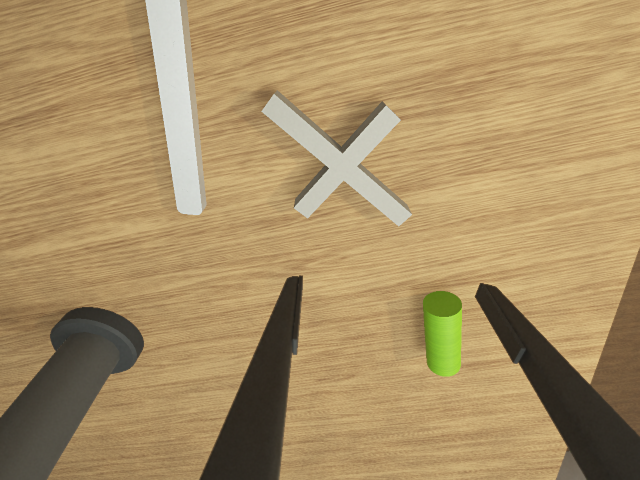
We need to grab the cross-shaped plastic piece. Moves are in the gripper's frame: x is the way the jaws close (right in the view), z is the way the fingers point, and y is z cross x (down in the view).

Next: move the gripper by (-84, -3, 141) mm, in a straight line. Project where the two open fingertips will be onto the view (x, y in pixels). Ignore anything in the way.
(198, 149) and (286, 153)

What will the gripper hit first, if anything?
Nothing
